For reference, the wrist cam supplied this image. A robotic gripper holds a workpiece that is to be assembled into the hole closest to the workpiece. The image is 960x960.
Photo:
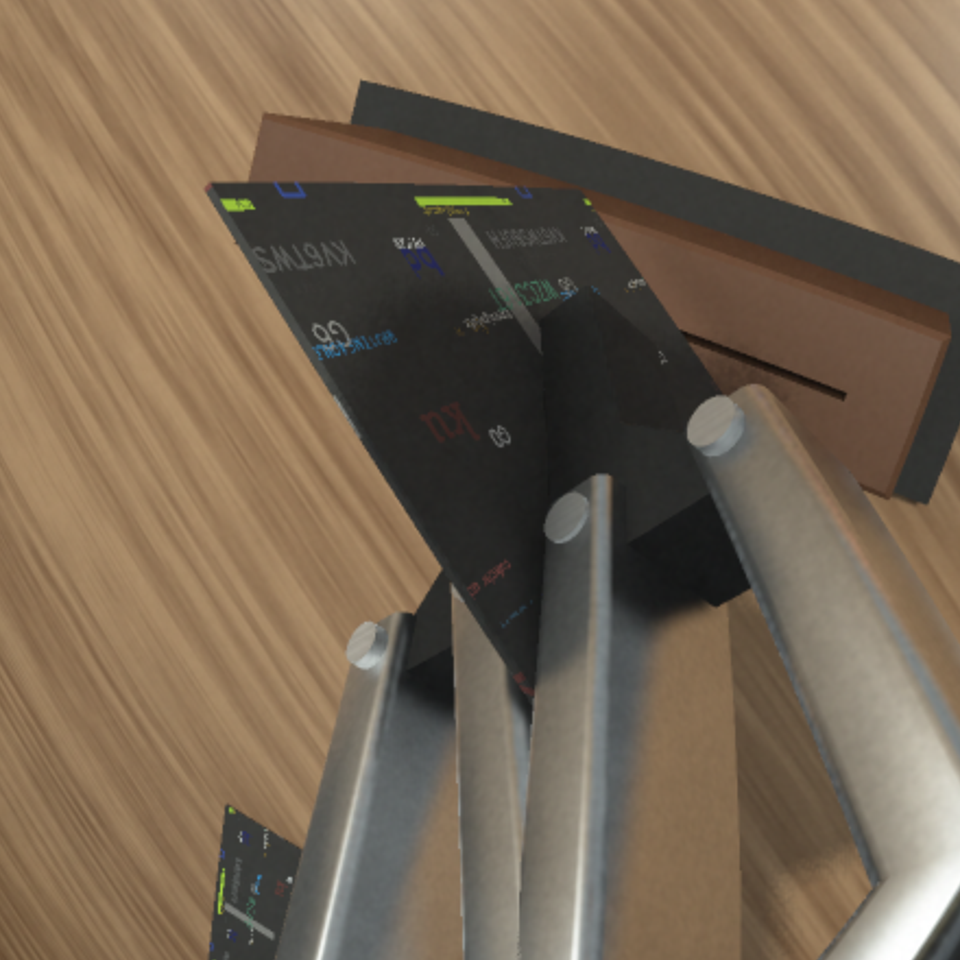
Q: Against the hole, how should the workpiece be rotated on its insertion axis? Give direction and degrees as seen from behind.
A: Anticlockwise 36°
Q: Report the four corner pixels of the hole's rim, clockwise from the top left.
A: (546, 281), (842, 390), (839, 399), (544, 289)
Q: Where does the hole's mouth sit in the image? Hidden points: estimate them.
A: (688, 337)
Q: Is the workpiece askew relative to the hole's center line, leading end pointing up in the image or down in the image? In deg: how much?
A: up, 1°
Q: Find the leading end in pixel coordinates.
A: (677, 331)
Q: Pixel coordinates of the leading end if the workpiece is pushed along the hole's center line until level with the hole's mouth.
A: (690, 326)
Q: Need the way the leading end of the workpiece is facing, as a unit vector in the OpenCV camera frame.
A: [0.49, -0.16, 0.86]
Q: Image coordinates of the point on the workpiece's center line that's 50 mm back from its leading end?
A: (555, 383)
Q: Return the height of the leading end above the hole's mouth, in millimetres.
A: 8.0 mm
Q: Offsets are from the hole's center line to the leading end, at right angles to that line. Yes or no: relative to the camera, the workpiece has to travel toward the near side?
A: No
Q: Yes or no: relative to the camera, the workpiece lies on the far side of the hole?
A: No
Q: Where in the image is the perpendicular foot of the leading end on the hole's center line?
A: (676, 342)
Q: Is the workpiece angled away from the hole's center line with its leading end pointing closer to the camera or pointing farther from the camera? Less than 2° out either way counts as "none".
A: none
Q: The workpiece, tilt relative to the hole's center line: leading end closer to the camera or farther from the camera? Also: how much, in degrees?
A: closer, 1°
